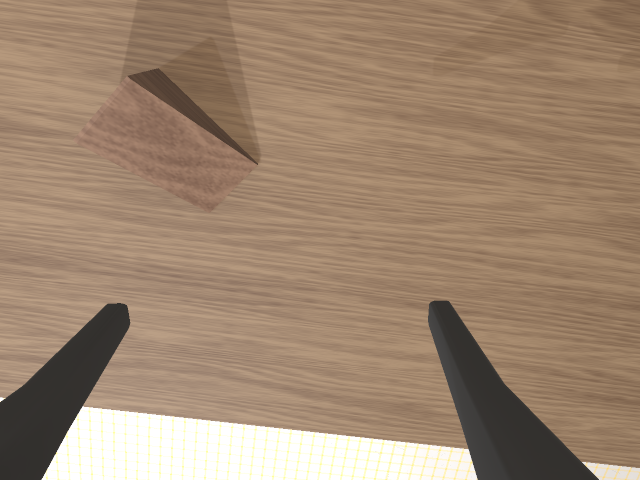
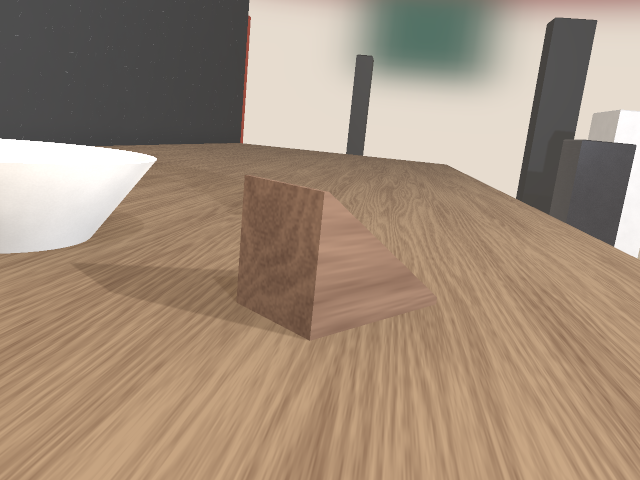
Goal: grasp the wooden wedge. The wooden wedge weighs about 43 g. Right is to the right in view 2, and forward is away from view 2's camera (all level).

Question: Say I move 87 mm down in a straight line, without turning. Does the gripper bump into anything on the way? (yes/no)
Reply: no
